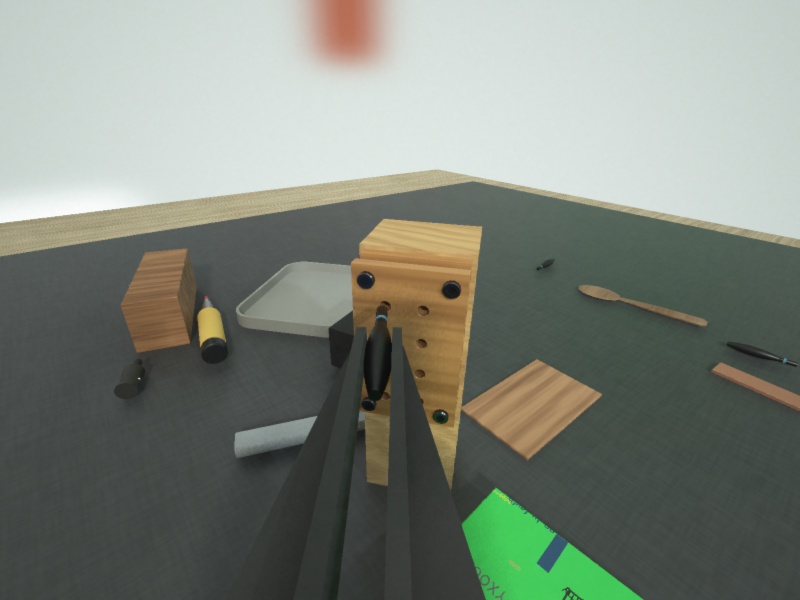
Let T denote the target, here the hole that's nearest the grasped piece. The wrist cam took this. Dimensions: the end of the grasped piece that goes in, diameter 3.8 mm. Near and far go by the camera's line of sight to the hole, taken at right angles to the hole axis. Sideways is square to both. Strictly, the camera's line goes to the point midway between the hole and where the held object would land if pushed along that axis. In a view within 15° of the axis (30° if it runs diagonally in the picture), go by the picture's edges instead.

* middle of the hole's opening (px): (384, 306)
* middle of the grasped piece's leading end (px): (382, 310)
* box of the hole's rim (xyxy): [379, 301, 390, 311]
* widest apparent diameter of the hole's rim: 11 px
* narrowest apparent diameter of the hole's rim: 10 px
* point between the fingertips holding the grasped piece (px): (379, 334)
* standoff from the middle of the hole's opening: 4.9 mm
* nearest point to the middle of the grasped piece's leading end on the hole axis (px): (381, 312)
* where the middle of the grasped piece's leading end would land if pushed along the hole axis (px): (385, 303)
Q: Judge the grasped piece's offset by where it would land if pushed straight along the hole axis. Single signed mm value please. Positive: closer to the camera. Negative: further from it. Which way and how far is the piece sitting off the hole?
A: 1.2
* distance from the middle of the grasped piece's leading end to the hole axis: 1.2 mm
